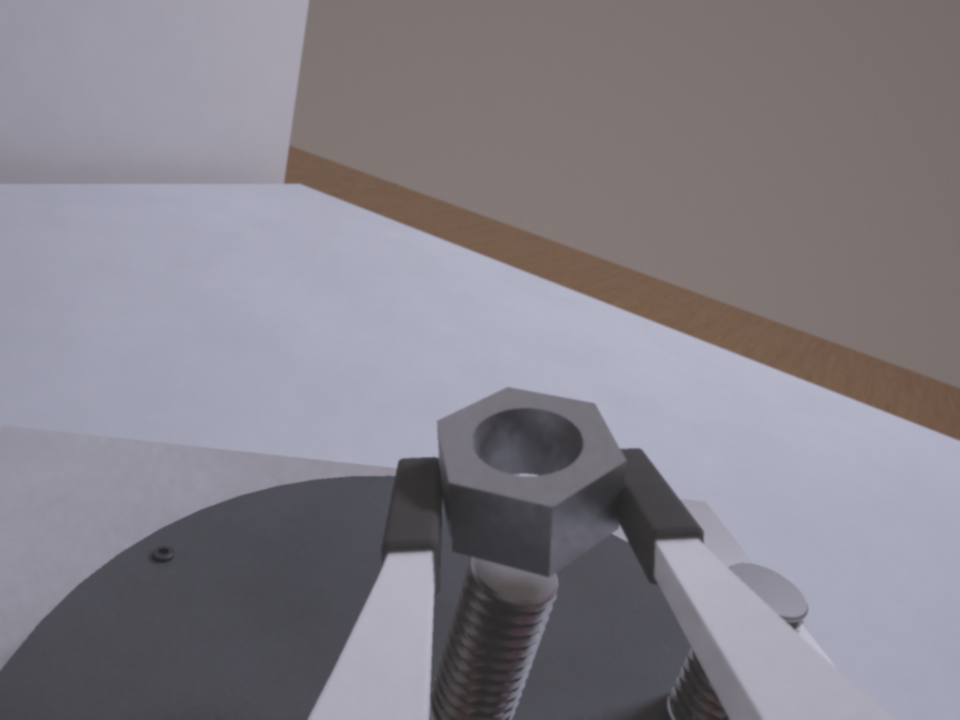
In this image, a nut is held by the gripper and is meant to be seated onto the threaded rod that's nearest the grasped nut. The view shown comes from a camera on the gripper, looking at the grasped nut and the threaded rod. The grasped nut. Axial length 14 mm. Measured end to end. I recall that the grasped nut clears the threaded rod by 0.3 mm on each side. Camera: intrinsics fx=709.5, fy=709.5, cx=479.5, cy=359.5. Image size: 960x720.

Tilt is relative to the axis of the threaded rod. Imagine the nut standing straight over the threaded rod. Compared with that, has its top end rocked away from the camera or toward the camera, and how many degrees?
Toward the camera, 12 degrees.
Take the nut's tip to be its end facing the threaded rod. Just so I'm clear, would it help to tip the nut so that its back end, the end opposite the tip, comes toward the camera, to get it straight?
No
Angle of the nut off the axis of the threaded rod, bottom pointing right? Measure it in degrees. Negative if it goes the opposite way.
12
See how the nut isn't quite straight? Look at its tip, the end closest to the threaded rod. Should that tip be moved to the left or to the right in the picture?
Left
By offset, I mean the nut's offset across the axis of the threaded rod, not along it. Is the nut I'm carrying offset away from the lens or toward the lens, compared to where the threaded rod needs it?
It's offset toward the lens.
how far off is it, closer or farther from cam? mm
closer, 2.4 mm
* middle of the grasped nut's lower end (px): (525, 508)
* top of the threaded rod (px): (515, 569)
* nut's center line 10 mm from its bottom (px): (527, 458)
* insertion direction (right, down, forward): [-0.24, 0.90, 0.37]
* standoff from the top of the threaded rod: 13.6 mm
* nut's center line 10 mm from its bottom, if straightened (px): (542, 454)
